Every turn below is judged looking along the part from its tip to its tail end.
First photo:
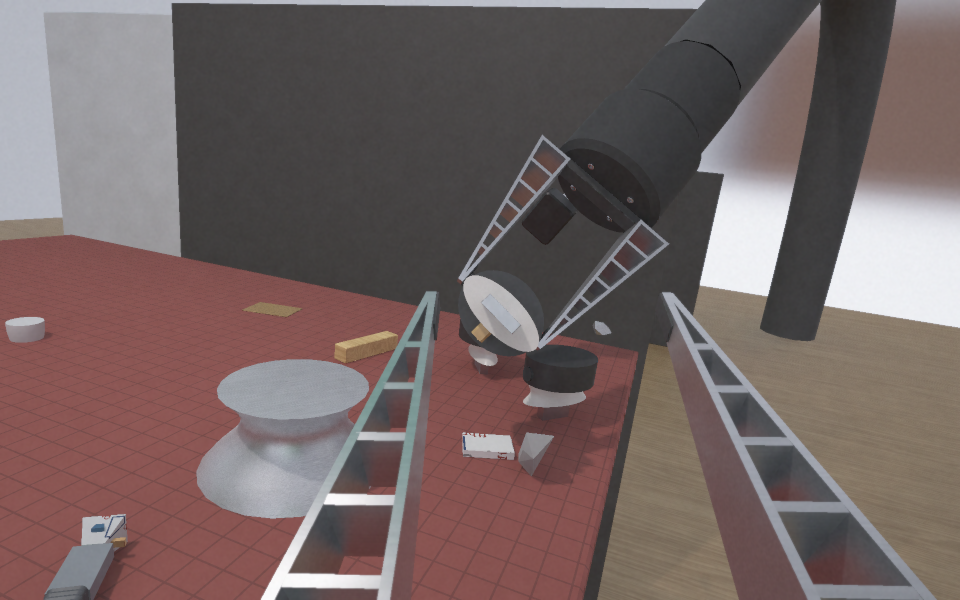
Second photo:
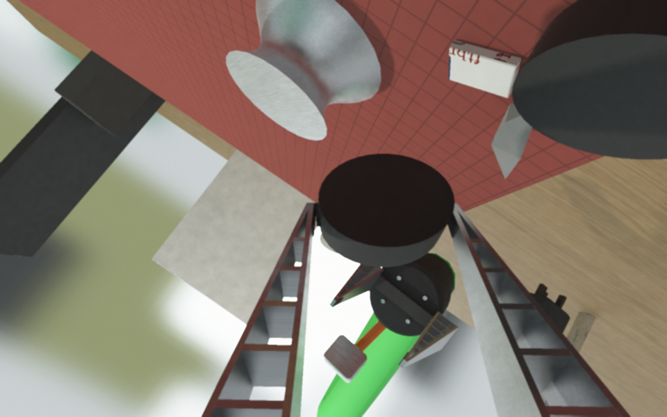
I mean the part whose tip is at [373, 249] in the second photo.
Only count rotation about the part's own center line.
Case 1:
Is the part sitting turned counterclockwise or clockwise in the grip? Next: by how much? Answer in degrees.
clockwise, 5 degrees
